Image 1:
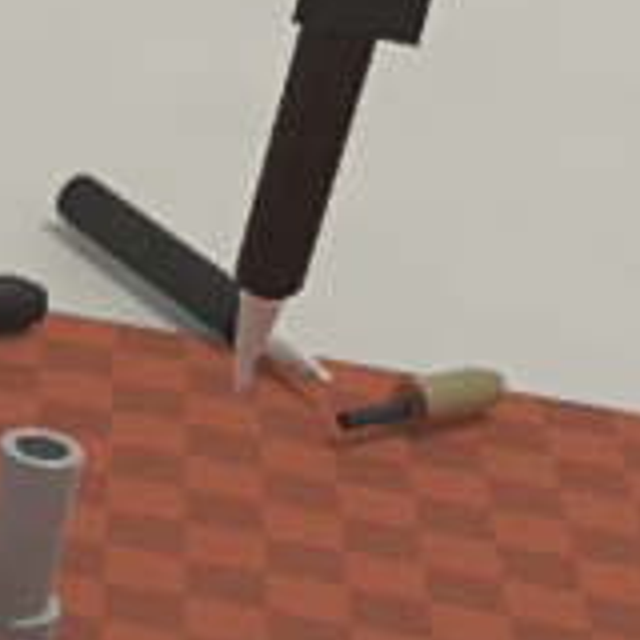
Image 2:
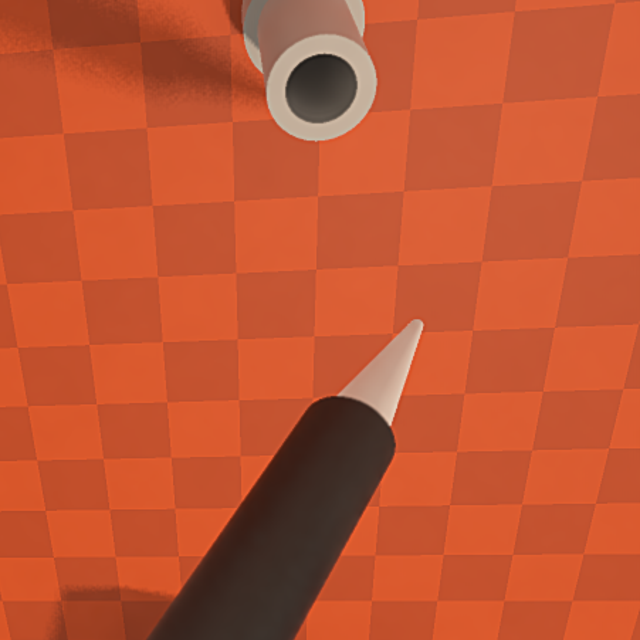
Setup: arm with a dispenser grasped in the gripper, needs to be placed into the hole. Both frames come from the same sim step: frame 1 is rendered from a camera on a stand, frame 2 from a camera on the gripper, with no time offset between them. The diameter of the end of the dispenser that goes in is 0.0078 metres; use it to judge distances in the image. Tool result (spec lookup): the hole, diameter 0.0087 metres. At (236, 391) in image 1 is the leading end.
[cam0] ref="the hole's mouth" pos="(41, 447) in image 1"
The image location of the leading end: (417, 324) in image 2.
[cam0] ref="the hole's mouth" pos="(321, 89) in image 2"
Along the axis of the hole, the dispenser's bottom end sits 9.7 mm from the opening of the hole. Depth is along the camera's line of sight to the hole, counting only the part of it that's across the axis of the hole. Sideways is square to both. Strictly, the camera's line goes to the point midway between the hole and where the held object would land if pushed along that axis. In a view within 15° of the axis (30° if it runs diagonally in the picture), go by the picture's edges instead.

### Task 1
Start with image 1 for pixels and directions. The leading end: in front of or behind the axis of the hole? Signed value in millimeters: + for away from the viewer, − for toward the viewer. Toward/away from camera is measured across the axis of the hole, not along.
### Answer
14.4
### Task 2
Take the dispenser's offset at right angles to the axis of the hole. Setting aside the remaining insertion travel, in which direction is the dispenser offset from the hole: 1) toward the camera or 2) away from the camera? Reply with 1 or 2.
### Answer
2
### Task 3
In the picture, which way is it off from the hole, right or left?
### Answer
right
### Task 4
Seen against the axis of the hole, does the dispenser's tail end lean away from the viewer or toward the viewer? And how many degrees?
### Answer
25° toward
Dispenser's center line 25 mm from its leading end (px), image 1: (267, 283)
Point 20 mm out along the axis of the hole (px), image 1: (68, 330)
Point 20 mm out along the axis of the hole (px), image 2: (338, 151)
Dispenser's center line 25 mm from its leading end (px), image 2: (353, 427)
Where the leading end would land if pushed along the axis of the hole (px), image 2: (405, 287)
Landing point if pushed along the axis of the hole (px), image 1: (221, 447)
